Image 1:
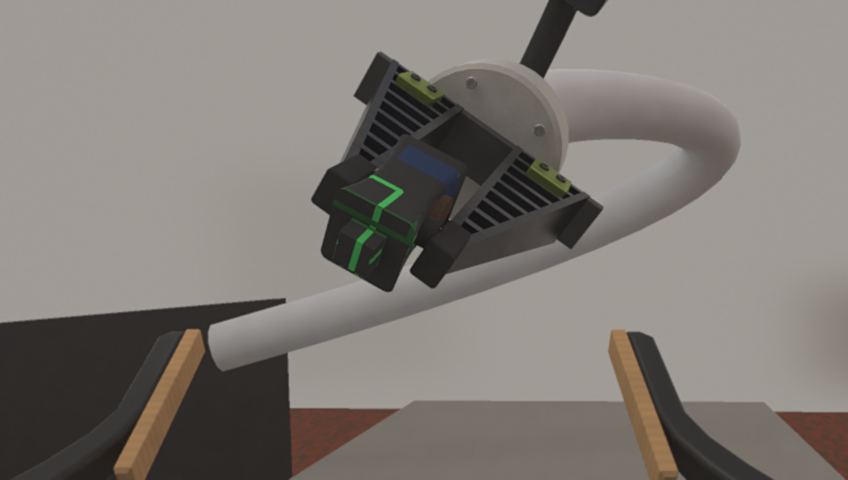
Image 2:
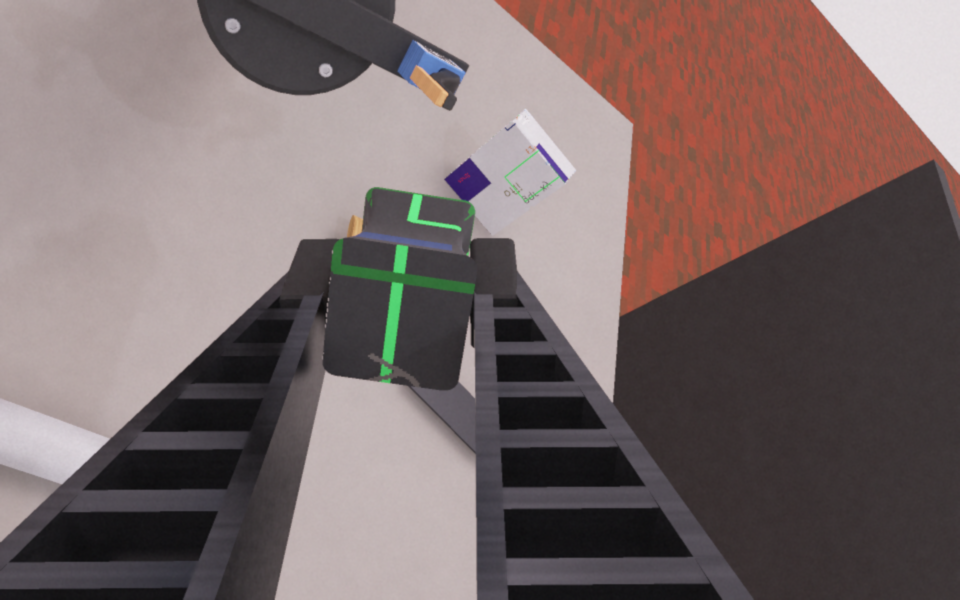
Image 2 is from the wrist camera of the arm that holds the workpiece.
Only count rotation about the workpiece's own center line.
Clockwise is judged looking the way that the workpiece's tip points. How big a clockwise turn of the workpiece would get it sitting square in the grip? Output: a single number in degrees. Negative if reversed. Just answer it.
-9

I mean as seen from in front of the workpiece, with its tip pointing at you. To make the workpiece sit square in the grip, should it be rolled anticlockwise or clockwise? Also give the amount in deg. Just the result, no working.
Clockwise, 9 degrees

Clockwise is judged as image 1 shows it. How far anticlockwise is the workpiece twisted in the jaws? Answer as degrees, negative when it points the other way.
9

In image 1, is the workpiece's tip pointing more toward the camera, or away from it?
Toward

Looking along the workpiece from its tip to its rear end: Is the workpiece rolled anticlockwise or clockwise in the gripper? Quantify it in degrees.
Anticlockwise, 9 degrees
